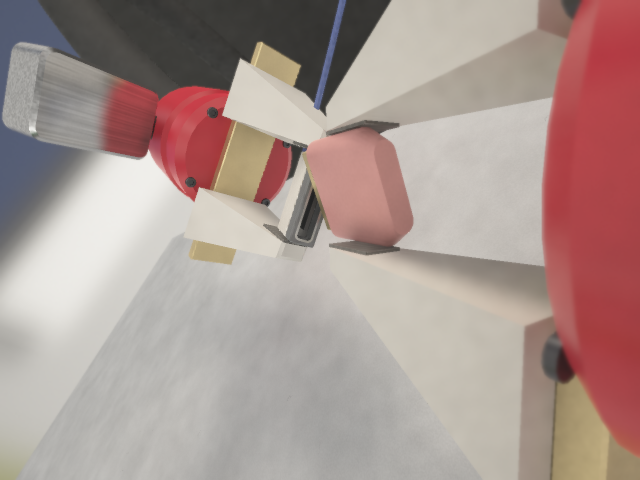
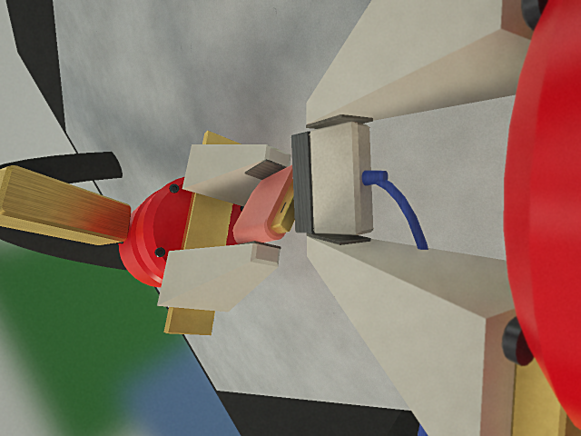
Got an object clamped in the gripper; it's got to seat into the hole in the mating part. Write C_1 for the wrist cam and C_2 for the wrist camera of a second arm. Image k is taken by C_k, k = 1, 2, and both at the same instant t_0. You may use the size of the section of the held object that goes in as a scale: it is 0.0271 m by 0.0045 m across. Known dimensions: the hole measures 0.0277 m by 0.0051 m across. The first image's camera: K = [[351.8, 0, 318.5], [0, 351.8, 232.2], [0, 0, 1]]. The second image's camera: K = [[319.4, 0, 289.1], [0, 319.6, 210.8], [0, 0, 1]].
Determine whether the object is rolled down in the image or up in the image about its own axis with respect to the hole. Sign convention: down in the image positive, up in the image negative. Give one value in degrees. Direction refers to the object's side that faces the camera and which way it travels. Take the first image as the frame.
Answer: +38

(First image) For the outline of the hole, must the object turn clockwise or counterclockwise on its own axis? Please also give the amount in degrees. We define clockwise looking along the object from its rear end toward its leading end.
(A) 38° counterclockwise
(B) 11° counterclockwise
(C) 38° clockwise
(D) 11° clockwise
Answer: C

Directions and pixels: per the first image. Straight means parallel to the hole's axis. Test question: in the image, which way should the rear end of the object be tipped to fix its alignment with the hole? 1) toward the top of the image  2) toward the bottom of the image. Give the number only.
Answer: 2

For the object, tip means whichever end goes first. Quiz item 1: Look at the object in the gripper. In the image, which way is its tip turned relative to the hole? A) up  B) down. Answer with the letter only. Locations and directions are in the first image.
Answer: B

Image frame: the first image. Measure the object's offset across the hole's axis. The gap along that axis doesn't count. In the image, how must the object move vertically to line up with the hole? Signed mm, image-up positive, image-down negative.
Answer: -4 mm

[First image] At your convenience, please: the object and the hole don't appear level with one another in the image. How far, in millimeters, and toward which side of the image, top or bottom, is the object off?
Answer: Toward the top, 4 mm

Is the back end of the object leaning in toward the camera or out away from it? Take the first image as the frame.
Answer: away

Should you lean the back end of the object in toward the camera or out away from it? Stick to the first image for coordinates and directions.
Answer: toward

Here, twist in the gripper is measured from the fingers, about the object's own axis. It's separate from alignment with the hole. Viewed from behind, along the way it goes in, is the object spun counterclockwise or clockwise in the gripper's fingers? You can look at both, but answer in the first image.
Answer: counterclockwise

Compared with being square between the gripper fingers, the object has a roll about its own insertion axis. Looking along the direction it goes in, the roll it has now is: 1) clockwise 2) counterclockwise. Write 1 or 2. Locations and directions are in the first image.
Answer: 2
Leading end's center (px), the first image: (320, 190)
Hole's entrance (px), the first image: (316, 200)
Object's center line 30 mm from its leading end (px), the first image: (378, 189)
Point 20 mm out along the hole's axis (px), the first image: (335, 209)
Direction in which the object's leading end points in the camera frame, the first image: [-0.50, -0.09, 0.86]
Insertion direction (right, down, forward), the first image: [-0.28, -0.21, 0.94]
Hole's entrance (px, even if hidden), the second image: (301, 184)
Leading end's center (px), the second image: (299, 195)
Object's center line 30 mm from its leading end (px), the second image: (256, 211)
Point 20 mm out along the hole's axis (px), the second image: (261, 188)
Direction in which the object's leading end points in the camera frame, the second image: [0.57, -0.18, -0.80]
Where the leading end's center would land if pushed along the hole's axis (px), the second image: (301, 195)
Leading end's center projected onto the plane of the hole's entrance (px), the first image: (319, 190)

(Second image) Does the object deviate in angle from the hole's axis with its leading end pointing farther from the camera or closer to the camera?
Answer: Closer

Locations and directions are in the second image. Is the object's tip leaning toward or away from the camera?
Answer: It's leaning toward the camera.

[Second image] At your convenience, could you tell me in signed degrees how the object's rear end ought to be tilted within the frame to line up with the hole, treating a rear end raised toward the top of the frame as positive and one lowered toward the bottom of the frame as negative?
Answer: +10°

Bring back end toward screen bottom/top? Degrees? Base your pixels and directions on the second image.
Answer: Toward screen top, 10°
